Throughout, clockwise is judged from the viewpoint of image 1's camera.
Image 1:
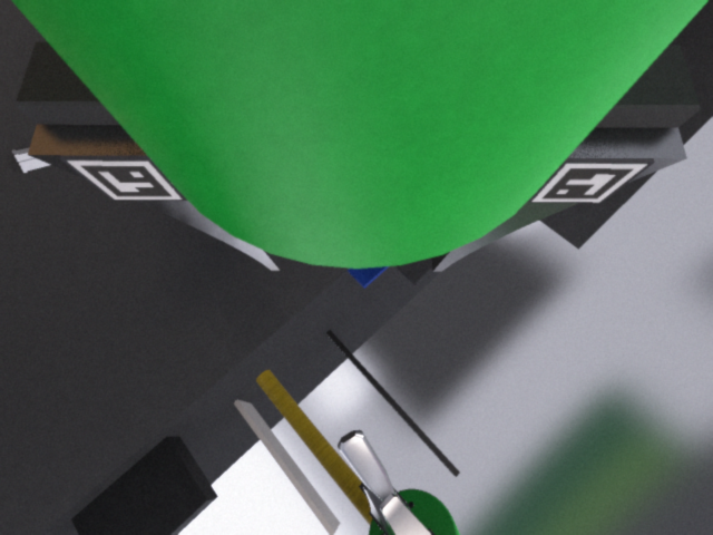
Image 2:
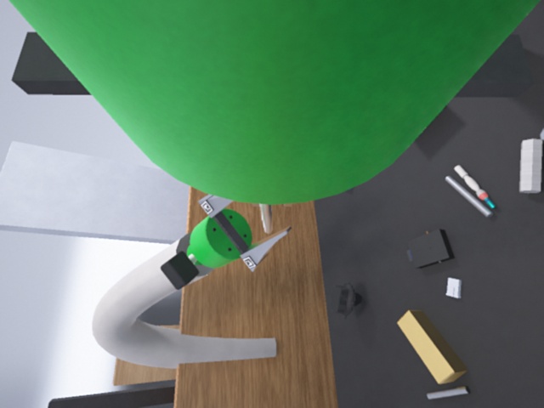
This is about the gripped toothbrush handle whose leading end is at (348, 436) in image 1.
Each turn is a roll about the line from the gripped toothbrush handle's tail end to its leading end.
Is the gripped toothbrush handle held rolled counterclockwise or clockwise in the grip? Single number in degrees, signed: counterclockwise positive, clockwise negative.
-15
